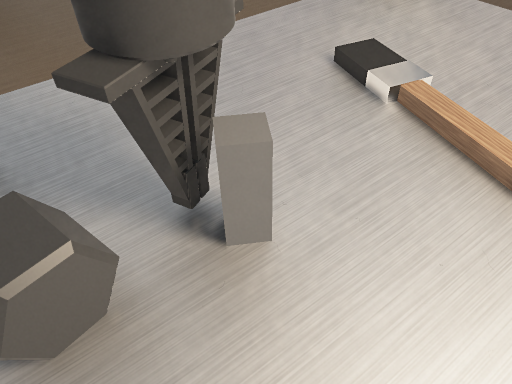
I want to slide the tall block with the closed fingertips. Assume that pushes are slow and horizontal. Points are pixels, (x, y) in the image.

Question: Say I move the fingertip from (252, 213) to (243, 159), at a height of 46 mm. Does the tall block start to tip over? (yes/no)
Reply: yes
